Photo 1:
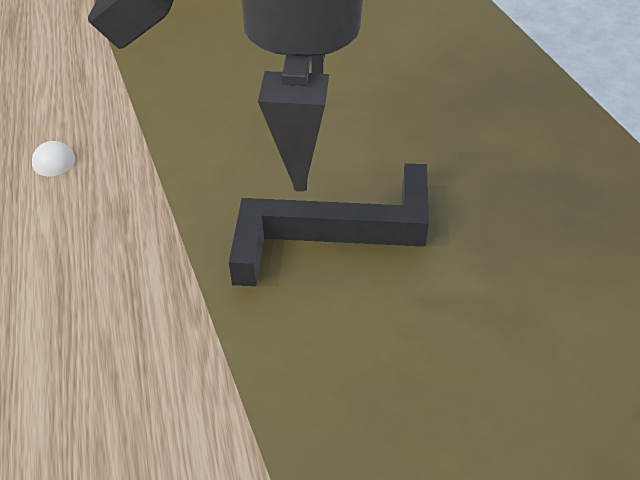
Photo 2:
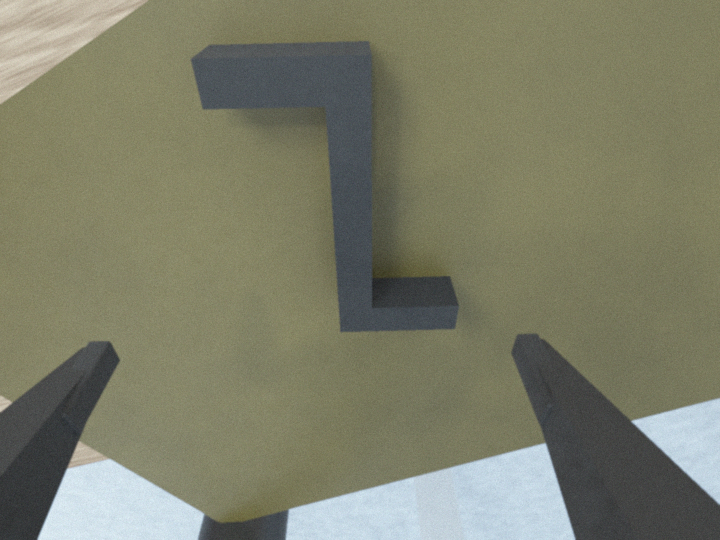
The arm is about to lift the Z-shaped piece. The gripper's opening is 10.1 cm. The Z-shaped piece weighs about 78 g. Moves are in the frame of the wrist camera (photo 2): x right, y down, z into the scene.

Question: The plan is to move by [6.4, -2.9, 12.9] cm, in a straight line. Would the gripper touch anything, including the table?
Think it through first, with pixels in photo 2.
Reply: Path of the gripper's tip: [316, 346] to [455, 252]
Height above the table: 10.6 cm to -1.3 cm
After 11.6 cm, a finger hits the Z-shaped piece at [336, 274].
Answer: Yes.

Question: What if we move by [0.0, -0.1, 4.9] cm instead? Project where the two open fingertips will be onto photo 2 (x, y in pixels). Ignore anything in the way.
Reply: [193, 323] and [465, 318]

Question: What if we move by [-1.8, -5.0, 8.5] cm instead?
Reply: [183, 204] and [406, 201]
